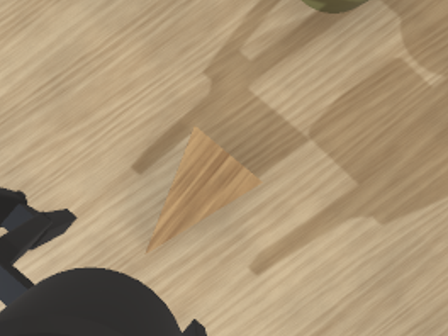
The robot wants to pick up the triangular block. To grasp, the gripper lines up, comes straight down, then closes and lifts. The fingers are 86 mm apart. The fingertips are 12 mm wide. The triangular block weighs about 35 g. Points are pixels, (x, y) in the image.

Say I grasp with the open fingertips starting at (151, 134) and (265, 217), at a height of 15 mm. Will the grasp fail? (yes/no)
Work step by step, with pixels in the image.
Way in: clear.
The fingers overlap it by 15 mm from their tips.
Width at the pads: 43 mm
Once gripped, the pads press on it about 20° from head-on.
Weight: about 35 g
Center of mass: (199, 186), 9 mm horizontally from the middle of where it's gripped
The pads can hold that.
Answer: no
